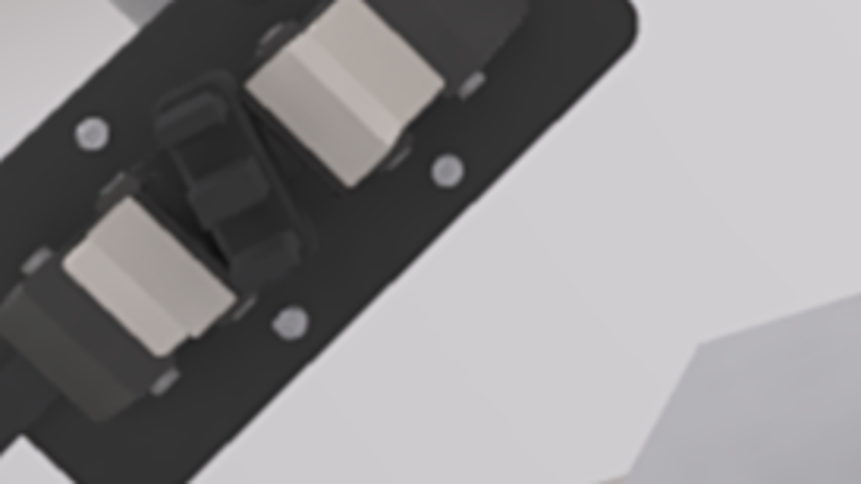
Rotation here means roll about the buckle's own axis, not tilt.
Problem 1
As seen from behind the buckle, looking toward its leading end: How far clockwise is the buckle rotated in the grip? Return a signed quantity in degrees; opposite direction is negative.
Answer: -17
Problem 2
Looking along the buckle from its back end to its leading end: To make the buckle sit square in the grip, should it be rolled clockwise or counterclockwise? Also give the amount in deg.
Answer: 17° clockwise
